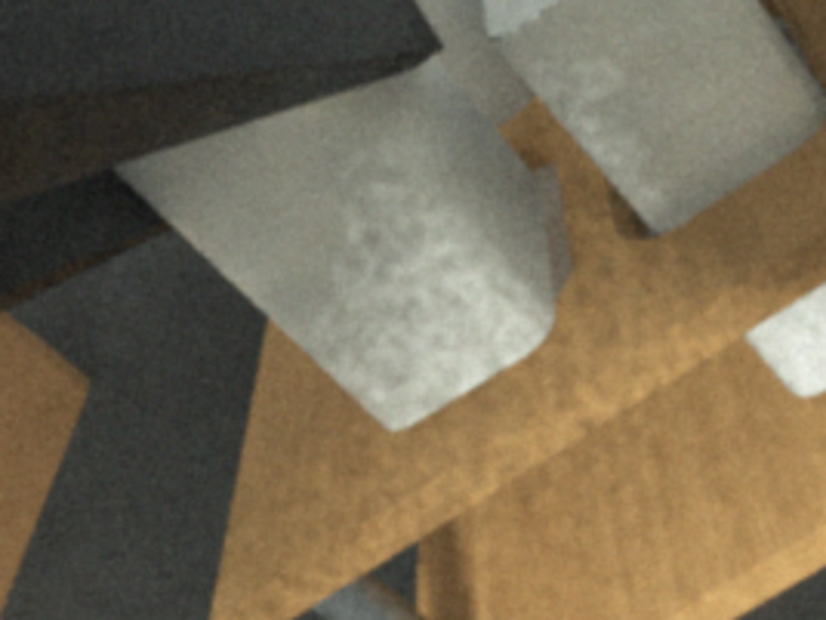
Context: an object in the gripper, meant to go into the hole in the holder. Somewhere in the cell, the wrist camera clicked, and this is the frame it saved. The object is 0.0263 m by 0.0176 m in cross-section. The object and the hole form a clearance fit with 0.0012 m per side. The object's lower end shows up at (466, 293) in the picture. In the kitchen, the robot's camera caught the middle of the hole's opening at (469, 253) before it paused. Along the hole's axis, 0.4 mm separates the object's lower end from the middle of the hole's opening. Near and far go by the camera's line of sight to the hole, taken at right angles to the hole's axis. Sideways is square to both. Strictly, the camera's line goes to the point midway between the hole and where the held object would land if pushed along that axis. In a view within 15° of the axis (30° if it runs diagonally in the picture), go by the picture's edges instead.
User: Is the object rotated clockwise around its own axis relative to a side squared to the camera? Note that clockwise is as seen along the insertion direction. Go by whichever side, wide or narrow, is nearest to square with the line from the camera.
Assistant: Yes
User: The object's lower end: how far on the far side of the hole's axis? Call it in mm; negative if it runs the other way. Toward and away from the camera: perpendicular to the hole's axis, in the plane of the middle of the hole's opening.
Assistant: -6
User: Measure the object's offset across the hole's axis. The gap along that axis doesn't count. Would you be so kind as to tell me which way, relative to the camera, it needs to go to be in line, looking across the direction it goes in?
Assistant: Away from the camera
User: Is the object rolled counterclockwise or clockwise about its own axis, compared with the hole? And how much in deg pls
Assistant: 0°
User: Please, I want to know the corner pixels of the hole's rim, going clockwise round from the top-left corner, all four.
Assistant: (391, 226), (544, 122), (567, 288), (379, 411)
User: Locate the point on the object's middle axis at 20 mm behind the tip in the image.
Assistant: (322, 138)
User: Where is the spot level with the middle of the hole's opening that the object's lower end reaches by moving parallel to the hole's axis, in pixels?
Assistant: (469, 296)
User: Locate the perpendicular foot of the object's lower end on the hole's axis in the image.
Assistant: (466, 250)
